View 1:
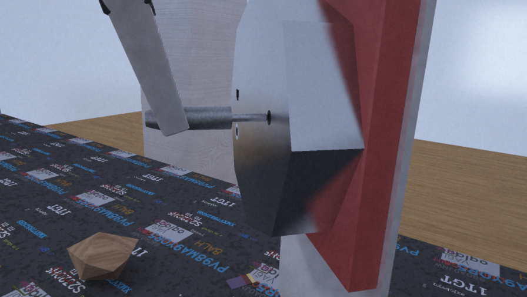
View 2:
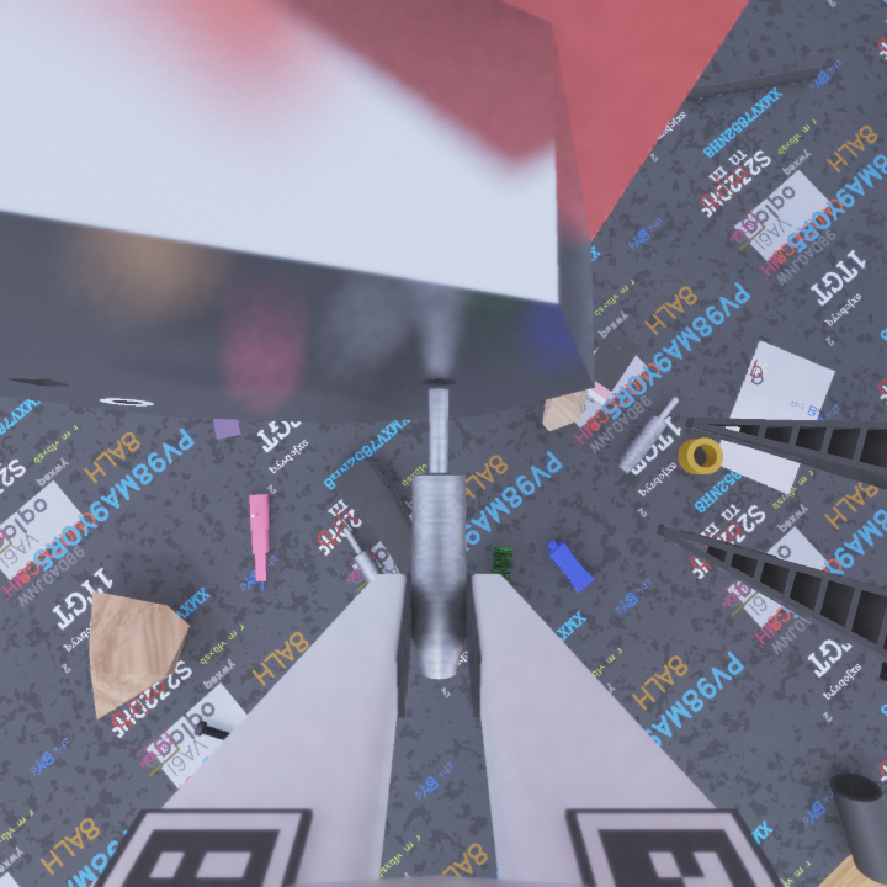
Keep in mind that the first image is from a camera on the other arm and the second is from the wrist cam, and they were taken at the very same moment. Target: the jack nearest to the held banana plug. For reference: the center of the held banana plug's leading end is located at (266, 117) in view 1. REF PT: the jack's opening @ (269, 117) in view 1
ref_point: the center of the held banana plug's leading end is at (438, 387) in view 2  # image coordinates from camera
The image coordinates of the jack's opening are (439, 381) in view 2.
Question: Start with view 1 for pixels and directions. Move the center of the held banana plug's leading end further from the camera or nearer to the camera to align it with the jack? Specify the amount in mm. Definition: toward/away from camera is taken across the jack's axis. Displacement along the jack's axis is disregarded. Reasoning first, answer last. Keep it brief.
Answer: View 1: tip at (266, 117), jack at (269, 117)
View 2: tip at (438, 387), jack at (439, 381)
Let g be the gap along the axis, d the offset away from view 1's camera, and s the offset downward in view 1
s ≈ -0.1 mm
In view 1 it looks 1.2 mm out along the axis: 0.96 g + 0.28 d = 1.2
In view 2 it looks -0.1 mm across the axis (right is positive): -0.98 d + 0.2 s = -0.1
Solving: g = 1.2 mm, d = 0.1 mm
Final answer: nearer, 0.1 mm
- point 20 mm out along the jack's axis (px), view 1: (228, 118)
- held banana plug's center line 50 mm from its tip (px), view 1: (160, 118)
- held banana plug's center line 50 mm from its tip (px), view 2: (438, 637)
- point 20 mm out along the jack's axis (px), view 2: (439, 479)
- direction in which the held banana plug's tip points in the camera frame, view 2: [0.00, -1.00, 0.07]
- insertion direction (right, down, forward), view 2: [0.00, -1.00, 0.07]
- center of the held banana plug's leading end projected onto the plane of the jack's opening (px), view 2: (438, 381)
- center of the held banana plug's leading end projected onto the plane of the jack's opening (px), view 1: (269, 117)
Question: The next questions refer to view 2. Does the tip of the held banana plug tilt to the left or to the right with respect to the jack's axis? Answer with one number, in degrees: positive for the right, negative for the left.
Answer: 0
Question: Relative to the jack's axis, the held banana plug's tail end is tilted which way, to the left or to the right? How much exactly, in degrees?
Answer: 0 degrees
